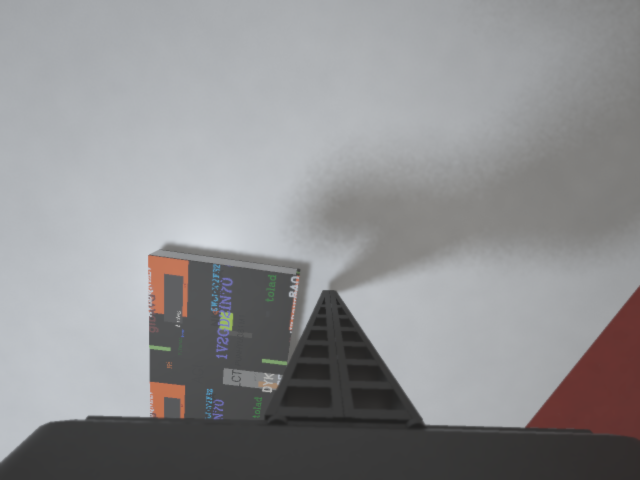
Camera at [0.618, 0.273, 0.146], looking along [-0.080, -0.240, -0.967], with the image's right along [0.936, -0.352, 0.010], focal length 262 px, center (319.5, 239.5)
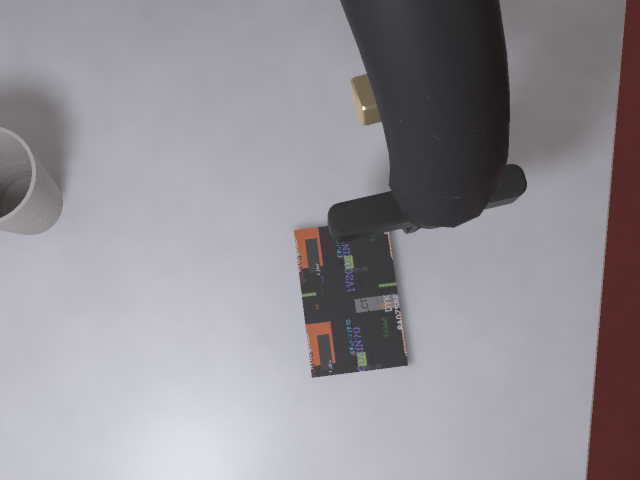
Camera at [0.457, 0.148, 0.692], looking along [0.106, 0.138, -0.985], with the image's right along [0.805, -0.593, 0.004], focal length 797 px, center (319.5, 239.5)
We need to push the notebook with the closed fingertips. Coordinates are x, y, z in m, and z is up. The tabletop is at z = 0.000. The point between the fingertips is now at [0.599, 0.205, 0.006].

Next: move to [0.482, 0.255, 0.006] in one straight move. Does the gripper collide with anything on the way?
Yes

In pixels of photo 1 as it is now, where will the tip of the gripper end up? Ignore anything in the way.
[107, 287]

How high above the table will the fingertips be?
0.006 m

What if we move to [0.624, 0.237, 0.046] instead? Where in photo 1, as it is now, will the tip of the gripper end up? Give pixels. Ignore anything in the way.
[363, 252]
